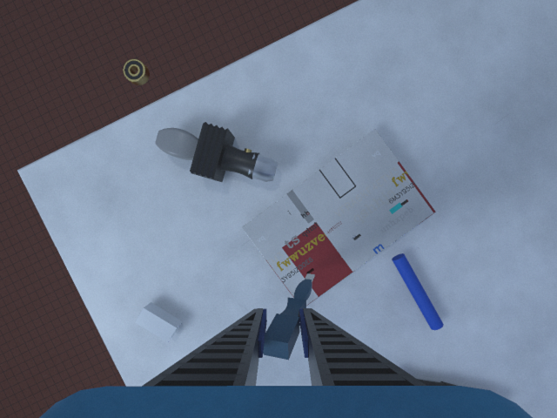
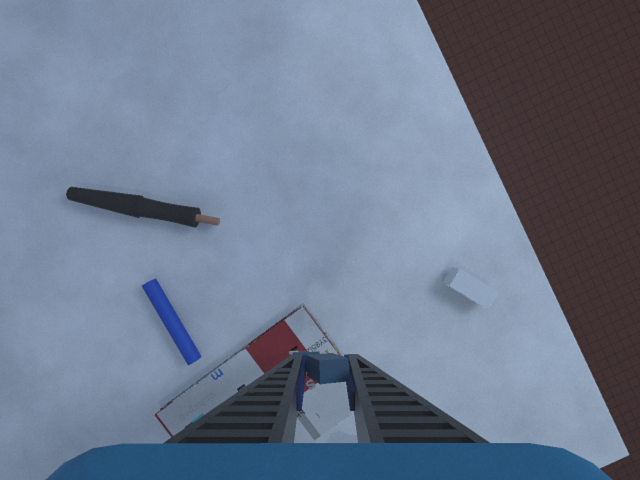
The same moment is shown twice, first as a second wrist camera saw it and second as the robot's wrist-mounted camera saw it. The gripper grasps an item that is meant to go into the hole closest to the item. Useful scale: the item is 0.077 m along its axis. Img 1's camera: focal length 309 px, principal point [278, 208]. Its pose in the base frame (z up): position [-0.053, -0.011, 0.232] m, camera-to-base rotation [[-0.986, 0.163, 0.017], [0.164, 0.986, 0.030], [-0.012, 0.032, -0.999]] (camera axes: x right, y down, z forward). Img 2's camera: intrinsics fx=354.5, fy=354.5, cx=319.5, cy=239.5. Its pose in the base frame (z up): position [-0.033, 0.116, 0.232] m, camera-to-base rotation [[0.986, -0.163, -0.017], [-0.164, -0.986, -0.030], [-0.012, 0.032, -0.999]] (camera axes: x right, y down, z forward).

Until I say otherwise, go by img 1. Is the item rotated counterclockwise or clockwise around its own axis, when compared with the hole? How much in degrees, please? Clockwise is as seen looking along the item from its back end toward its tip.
Unclear from this view: probably between 50 deg clockwise and 21 deg clockwise. I'd look again from closer, or from another side.
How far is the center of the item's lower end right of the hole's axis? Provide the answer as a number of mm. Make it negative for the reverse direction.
-0.2
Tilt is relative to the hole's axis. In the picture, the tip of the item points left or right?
right
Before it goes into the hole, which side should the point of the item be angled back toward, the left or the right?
It should be angled back toward the left.
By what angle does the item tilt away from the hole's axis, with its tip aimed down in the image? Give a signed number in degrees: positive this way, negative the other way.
-13
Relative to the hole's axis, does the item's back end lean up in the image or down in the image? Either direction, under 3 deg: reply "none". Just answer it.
Down
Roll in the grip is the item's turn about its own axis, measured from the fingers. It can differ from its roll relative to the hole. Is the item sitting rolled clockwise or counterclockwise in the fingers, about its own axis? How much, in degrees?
Hard to tell from this view: somewhere between 16 deg clockwise and 13 deg counterclockwise. A closer look or another angle would help.
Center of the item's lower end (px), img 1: [311, 274]
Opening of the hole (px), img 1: [310, 271]
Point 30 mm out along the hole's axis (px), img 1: [314, 282]
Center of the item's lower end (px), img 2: [293, 352]
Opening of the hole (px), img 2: [293, 349]
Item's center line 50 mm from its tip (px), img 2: [315, 362]
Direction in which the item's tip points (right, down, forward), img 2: [-0.29, 0.20, 0.94]
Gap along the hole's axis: 7.4 mm
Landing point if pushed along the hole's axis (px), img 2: [294, 348]
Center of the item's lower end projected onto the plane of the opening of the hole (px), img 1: [310, 272]
